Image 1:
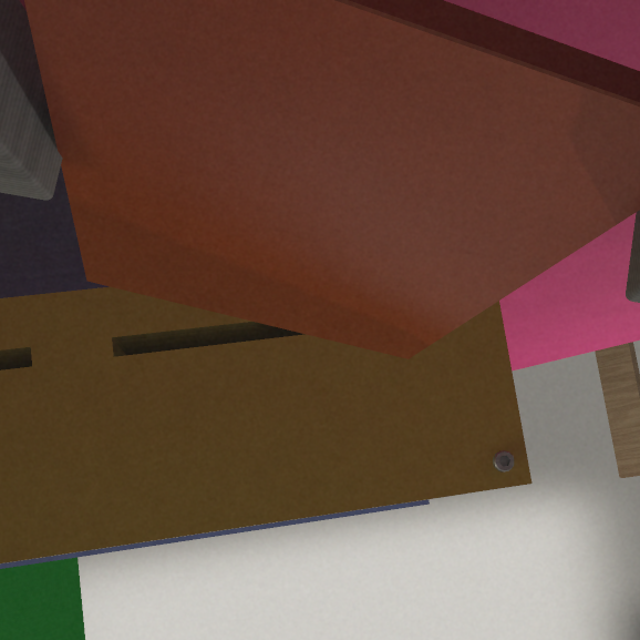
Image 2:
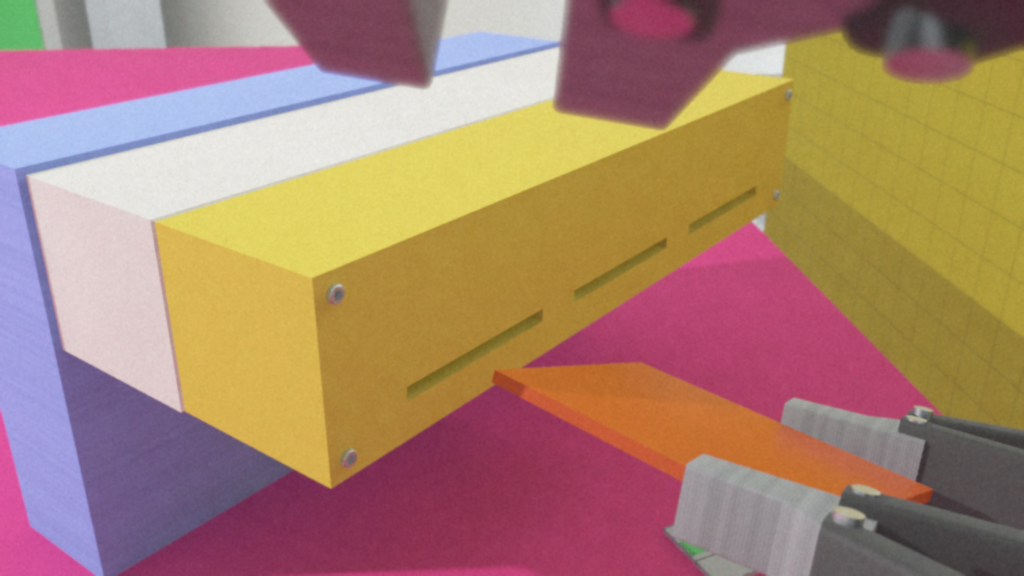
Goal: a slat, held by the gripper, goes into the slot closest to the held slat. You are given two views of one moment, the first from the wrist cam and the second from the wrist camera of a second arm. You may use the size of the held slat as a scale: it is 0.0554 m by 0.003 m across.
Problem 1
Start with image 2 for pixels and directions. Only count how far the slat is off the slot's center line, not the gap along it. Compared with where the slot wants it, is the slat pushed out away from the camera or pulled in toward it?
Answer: Pulled in
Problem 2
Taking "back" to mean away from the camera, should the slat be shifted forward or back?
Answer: back
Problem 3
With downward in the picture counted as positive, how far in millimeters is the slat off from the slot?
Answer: -3.2 mm
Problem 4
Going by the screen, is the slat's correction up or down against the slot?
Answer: The correction is down on the screen.
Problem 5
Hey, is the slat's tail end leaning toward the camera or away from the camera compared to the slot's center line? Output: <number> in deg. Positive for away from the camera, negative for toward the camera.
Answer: -8
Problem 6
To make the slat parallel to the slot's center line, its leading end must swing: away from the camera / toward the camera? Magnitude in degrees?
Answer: 8° toward
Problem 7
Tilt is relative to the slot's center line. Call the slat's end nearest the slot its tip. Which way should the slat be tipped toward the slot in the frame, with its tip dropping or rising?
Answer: dropping
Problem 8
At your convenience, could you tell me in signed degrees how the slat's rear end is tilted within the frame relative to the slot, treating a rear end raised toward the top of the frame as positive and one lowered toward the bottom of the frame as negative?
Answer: -5°
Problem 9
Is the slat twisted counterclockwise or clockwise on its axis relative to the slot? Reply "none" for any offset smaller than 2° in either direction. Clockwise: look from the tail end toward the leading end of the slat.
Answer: clockwise
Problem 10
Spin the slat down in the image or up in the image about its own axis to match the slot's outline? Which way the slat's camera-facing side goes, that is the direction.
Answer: down
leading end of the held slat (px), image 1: (257, 314)
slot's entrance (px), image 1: (251, 331)
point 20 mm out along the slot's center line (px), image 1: (249, 304)
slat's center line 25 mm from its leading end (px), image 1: (282, 264)
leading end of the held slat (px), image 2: (571, 371)
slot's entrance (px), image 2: (480, 351)
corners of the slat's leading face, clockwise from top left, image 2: (494, 369), (640, 361), (637, 372), (491, 382)
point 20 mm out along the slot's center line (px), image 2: (541, 374)
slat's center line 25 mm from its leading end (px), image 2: (652, 409)
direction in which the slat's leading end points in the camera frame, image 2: [-0.69, -0.29, 0.66]
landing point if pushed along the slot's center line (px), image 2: (477, 337)
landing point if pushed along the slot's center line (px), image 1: (258, 351)
